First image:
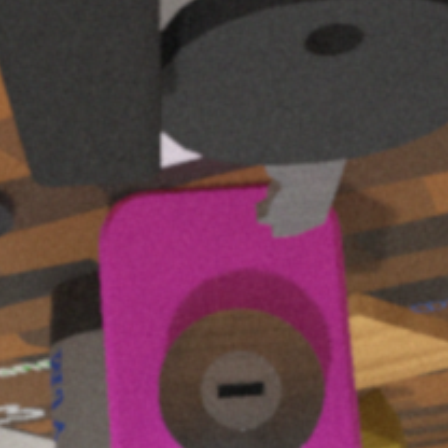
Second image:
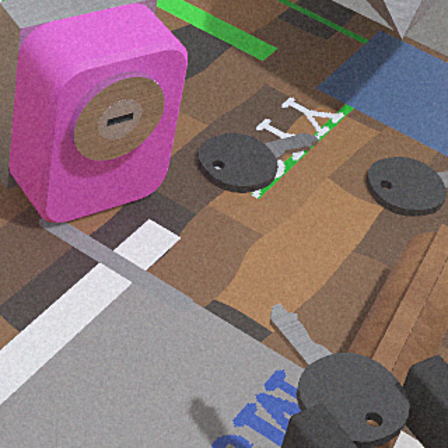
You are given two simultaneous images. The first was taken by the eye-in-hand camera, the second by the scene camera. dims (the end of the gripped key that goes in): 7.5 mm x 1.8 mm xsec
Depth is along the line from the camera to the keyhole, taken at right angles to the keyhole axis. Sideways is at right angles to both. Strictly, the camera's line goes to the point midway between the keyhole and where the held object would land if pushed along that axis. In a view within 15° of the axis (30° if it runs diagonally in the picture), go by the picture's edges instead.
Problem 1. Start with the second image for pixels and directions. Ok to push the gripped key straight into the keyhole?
Yes. It's lined up and straight, so guide it straight in.
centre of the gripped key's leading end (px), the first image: (282, 227)
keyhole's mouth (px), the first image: (241, 389)
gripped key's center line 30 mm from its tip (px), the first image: (318, 75)
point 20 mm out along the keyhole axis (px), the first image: (249, 360)
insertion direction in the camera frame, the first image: [0.00, 0.14, 0.99]
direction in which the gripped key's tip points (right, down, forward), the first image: [0.01, 0.14, 0.99]
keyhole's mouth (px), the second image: (120, 119)
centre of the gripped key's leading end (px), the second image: (275, 307)
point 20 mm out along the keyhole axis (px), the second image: (157, 165)
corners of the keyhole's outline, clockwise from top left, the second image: (107, 119), (133, 112), (132, 119), (106, 126)
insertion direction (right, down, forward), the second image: [-0.52, -0.59, 0.62]
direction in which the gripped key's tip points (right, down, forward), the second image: [-0.53, -0.59, 0.61]
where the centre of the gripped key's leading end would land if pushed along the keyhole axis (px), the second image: (120, 118)
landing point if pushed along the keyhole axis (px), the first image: (240, 391)
